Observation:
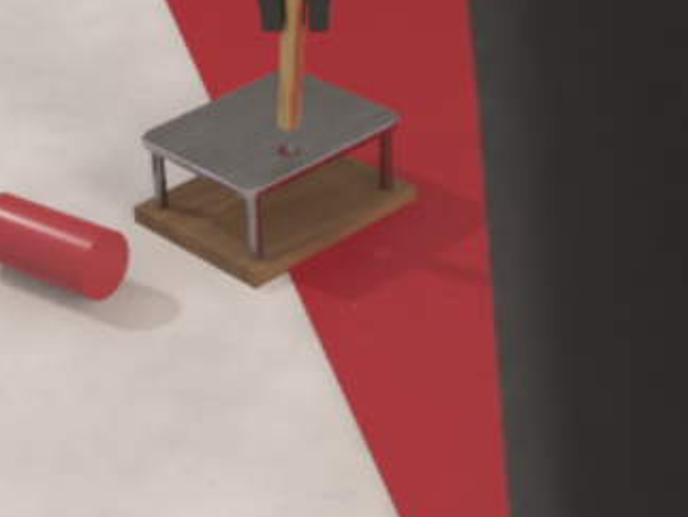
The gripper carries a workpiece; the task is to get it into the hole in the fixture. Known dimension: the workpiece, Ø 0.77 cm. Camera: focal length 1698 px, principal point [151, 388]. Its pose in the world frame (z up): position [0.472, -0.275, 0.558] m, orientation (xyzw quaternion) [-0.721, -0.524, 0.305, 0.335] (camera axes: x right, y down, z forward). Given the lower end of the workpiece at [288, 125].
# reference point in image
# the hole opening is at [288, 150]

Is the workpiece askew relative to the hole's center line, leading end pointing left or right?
Left
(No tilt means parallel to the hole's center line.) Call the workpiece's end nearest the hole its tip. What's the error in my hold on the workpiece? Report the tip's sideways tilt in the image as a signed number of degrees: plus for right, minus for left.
-4.6°
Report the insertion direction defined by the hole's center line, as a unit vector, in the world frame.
[0.00, 0.00, -1.00]
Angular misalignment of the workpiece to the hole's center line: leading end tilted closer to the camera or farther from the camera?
Farther
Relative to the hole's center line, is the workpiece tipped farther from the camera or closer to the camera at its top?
Closer
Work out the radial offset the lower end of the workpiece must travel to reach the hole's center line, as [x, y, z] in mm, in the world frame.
[-0.9, 0.0, 0.0]
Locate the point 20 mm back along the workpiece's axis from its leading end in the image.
[290, 78]
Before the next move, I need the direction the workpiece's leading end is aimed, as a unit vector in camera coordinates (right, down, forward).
[0.01, 0.72, 0.70]
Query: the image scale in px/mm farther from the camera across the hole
1.3
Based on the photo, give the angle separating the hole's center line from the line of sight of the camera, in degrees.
61.5
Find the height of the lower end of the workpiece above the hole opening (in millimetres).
11
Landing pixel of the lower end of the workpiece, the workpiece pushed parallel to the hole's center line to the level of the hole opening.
[289, 152]
